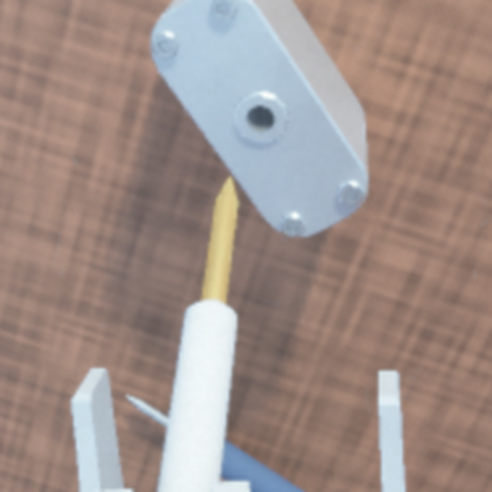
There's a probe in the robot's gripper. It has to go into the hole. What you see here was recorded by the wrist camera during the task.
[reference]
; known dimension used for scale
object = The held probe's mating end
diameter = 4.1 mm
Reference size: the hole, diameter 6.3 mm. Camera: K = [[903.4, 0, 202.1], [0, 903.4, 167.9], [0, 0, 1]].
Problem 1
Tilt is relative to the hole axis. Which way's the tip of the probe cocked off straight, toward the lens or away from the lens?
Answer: Toward
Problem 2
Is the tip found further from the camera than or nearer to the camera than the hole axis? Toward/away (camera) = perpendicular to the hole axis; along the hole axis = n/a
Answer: Further
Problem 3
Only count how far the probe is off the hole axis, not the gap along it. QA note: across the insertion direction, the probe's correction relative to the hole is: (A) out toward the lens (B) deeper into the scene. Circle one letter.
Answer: A
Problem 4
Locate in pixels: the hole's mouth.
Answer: (260, 119)
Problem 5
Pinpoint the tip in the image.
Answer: (230, 178)
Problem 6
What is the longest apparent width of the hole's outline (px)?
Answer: 29
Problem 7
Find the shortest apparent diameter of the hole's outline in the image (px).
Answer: 27
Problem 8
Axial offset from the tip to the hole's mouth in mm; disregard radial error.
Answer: 31.0 mm
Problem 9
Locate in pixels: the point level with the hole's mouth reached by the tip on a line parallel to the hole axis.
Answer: (246, 121)
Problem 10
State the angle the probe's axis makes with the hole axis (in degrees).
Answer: 21.1
